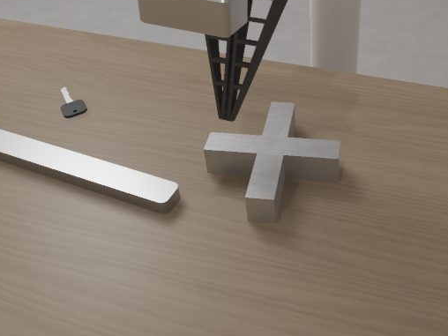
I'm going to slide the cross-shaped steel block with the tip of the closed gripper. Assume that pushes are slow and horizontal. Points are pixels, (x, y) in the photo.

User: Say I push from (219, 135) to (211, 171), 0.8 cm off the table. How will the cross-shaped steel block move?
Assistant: It slides, and turns counterclockwise by about 25° (seen from above).
